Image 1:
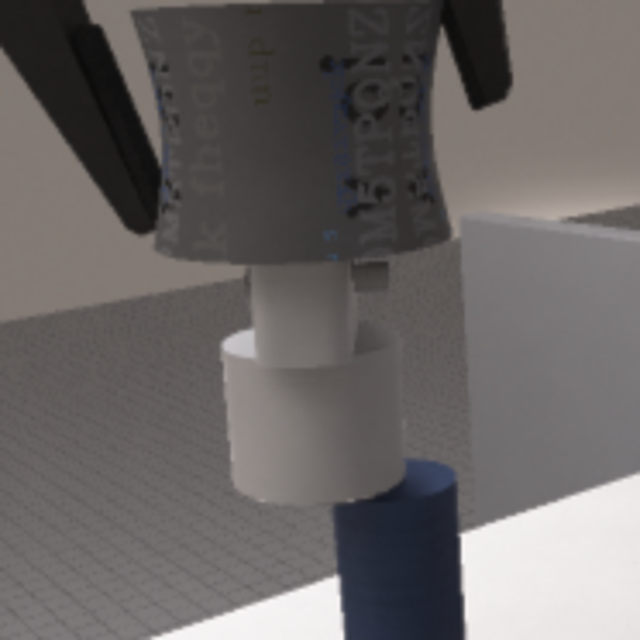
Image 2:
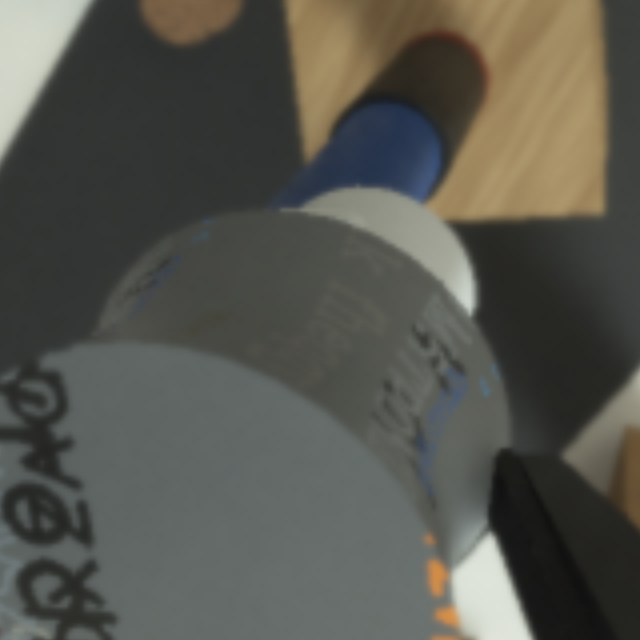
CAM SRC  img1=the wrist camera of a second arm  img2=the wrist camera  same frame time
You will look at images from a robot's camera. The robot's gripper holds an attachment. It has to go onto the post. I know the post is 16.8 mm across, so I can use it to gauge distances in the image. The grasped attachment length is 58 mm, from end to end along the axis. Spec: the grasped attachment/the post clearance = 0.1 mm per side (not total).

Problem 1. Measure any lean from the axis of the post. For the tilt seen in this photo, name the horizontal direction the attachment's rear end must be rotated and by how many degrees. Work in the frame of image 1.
Left, 2°

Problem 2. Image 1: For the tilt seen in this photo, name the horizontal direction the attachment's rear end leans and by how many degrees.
Right, 2°

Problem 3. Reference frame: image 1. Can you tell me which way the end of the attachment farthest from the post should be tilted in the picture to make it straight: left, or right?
Left

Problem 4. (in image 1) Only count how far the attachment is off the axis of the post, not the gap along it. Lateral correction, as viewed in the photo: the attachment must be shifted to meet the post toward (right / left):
Right

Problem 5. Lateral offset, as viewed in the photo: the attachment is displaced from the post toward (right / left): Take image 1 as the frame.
Left
